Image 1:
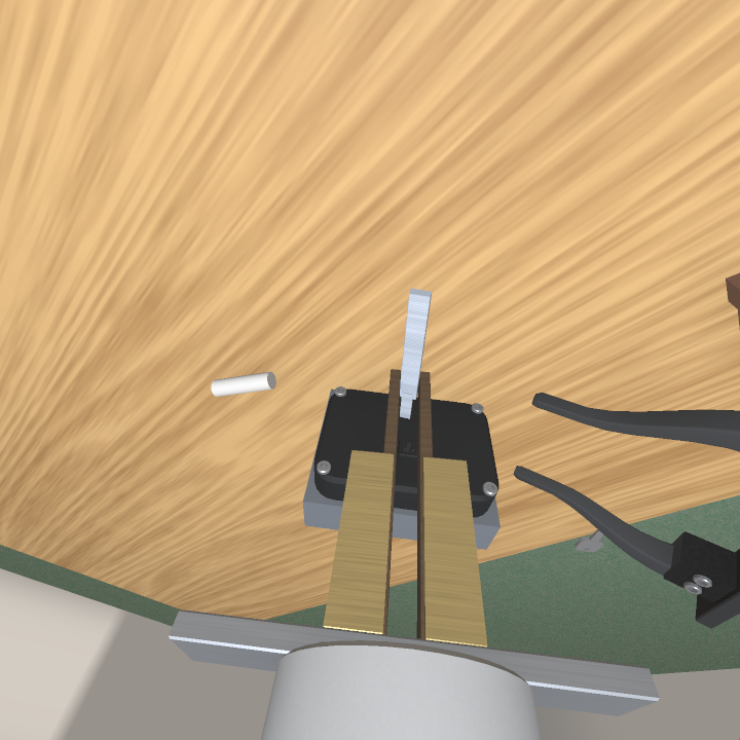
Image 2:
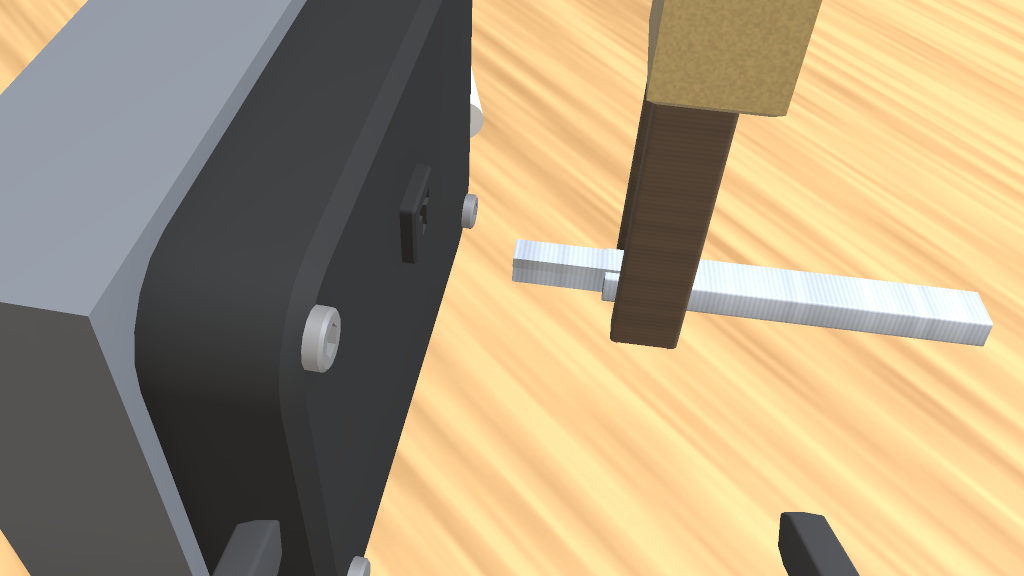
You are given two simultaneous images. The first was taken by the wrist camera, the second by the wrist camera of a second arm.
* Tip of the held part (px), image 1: [405, 414]
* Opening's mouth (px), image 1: [409, 447]
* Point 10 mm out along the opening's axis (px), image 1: [412, 433]
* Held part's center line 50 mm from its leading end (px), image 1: [416, 326]
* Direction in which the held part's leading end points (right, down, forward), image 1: [-0.02, 0.76, 0.65]
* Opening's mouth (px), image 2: [424, 215]
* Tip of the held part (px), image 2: [513, 263]
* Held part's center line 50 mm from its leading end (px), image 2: [872, 306]
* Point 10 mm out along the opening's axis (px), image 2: [499, 226]
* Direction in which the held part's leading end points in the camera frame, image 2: [-0.99, -0.12, 0.04]
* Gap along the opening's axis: 11.8 mm
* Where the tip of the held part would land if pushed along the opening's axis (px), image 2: [431, 250]
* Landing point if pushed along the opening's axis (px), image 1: [402, 430]

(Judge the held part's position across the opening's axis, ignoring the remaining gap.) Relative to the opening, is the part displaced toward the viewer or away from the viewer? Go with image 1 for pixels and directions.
Away from the viewer

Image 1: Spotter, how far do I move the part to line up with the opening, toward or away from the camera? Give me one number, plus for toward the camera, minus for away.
+9.3 mm

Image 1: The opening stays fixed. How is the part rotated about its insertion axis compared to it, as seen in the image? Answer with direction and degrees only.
clockwise 11 degrees

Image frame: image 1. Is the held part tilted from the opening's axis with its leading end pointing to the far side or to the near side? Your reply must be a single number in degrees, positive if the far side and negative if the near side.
0

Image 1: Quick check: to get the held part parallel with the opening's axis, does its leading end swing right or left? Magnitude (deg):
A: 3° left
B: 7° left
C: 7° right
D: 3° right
A
